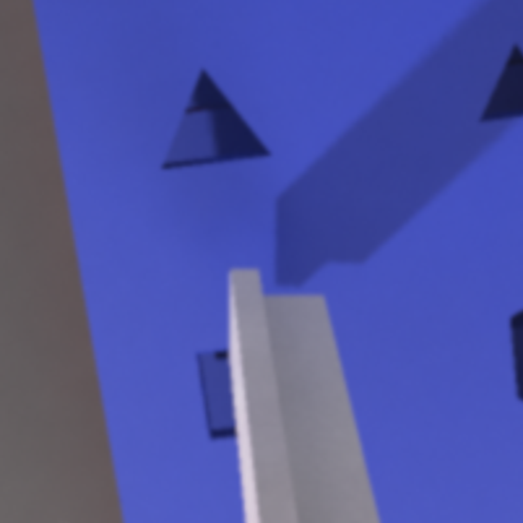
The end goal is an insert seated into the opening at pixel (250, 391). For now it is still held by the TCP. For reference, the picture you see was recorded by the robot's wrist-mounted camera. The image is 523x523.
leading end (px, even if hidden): (276, 310)
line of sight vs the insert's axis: 20°
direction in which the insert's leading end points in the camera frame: [-0.08, -0.35, 0.94]
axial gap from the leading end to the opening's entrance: 6 mm
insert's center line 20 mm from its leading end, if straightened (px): (277, 395)
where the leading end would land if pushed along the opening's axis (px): (276, 289)

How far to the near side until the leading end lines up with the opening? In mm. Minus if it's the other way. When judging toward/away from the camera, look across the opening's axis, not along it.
-10

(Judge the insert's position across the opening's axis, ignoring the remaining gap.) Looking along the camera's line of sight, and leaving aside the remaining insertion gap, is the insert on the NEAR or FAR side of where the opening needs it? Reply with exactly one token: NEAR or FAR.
NEAR

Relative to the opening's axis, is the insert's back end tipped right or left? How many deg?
right, 3°

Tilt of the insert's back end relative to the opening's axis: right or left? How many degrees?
right, 3°

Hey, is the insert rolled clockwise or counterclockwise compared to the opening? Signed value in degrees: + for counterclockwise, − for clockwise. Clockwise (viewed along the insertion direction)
-8

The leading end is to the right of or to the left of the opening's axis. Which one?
right

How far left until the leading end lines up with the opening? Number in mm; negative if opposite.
2

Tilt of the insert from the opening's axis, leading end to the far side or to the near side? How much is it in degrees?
near side, 1°
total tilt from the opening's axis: 3°
